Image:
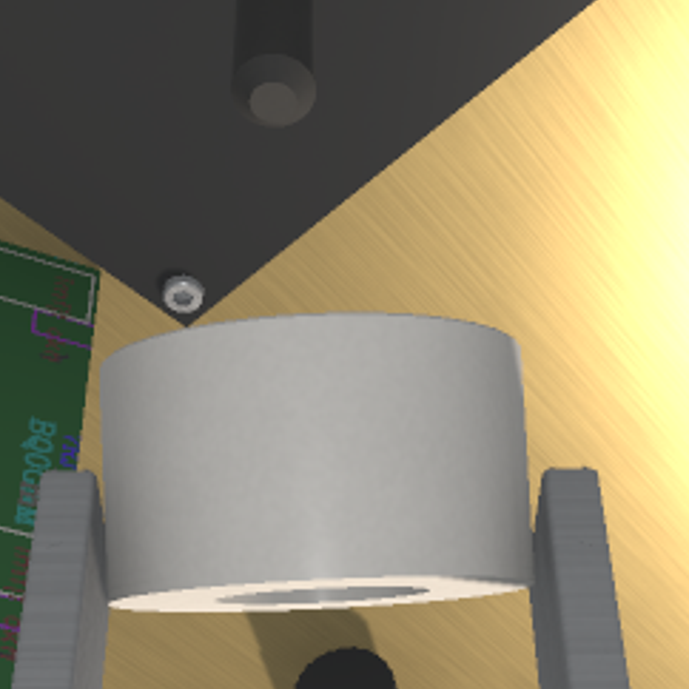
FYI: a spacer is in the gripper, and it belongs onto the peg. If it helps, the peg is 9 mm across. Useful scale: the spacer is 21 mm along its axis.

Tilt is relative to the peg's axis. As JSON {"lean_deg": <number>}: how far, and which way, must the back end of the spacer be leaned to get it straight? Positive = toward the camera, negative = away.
{"lean_deg": 34}
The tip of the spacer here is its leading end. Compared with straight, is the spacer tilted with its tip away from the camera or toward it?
It's tilted with its tip toward the camera.
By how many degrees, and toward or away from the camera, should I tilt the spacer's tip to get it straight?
34 degrees, away from the camera.
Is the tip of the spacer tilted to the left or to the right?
The tip is tilted to the left.
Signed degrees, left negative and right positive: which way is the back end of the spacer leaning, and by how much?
+3°
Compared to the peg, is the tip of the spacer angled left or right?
Left.
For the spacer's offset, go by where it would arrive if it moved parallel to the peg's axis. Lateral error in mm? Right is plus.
3.9 mm
